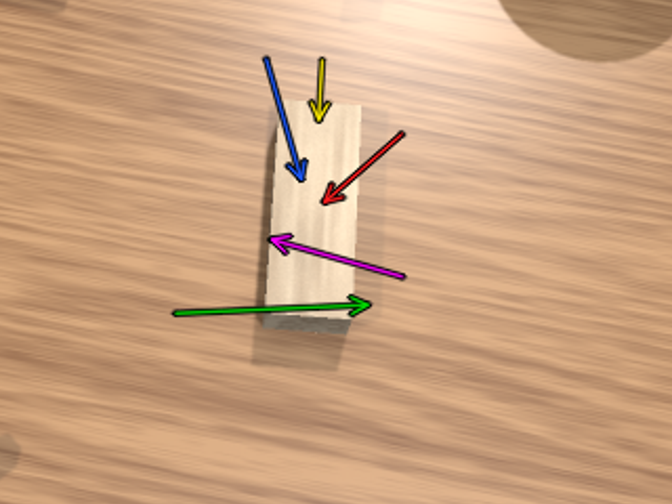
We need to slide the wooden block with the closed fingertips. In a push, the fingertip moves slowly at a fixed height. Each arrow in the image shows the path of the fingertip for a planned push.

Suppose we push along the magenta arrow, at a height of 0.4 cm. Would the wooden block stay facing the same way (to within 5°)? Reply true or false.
false
